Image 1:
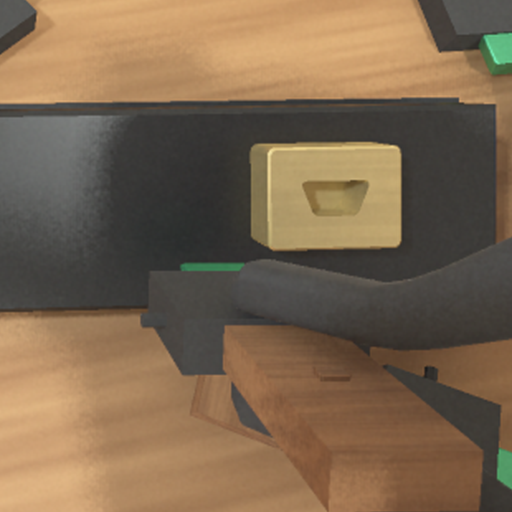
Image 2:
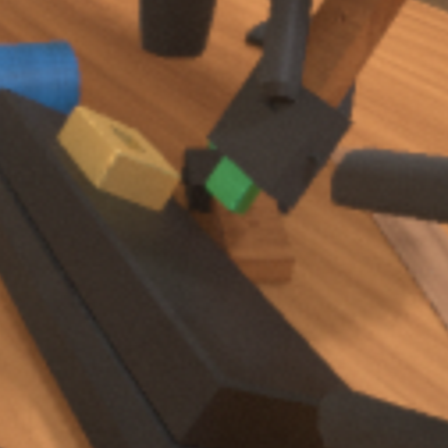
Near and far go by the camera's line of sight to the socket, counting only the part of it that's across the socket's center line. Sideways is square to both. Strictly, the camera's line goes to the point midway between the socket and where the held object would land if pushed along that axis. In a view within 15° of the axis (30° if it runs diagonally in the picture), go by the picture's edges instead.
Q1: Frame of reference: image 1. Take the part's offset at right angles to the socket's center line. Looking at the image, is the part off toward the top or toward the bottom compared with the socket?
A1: It's off toward the bottom of the image.
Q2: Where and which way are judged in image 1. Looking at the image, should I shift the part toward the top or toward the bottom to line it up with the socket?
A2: Shift it toward the top of the image.
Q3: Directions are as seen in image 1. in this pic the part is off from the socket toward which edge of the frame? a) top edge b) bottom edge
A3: b
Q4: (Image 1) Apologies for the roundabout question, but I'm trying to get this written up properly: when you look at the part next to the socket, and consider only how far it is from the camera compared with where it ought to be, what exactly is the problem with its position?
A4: It's too close to the camera
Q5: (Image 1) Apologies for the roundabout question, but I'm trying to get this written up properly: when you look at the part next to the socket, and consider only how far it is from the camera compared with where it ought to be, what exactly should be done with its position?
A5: Move it farther from the camera
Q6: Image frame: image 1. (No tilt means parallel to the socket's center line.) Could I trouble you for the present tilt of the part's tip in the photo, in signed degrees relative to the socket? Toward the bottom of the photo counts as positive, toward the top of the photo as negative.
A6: -4°
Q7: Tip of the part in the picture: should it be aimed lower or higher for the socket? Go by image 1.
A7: lower
